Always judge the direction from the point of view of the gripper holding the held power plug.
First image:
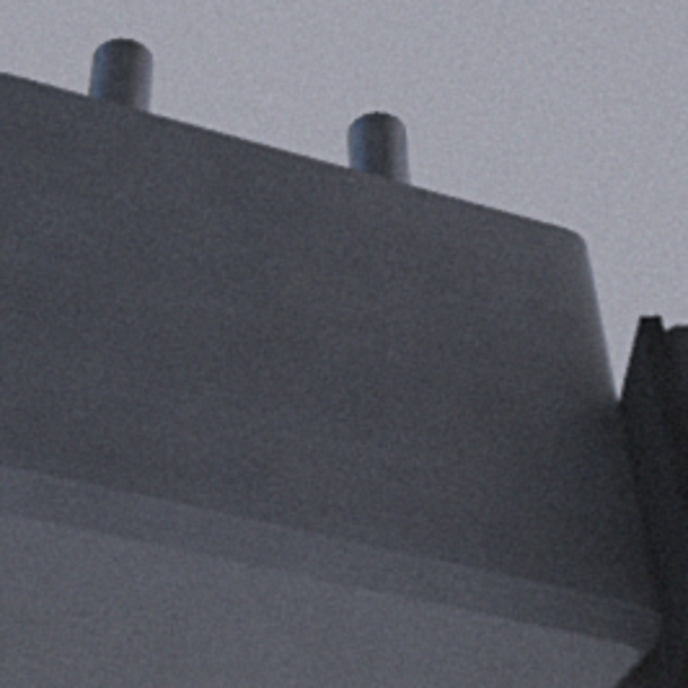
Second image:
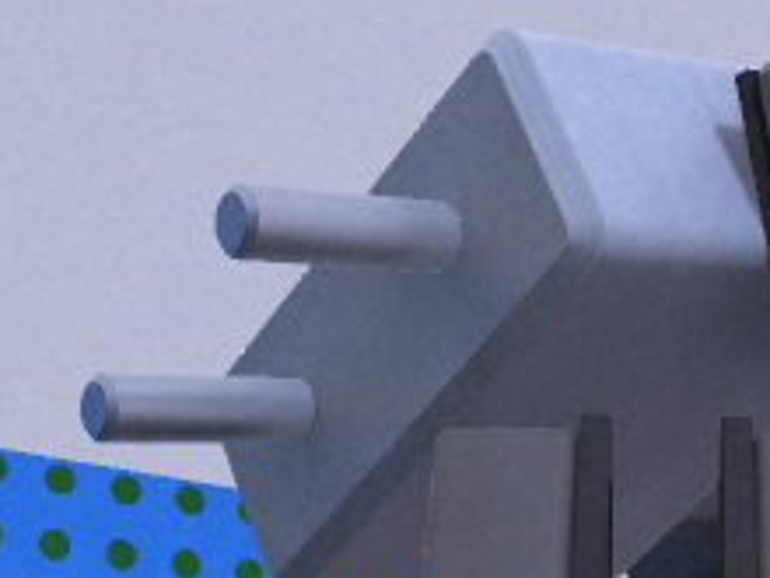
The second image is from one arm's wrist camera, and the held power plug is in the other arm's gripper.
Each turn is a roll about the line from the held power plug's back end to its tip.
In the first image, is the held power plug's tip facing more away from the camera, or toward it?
Away
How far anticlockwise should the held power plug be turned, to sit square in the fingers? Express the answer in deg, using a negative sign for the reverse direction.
19
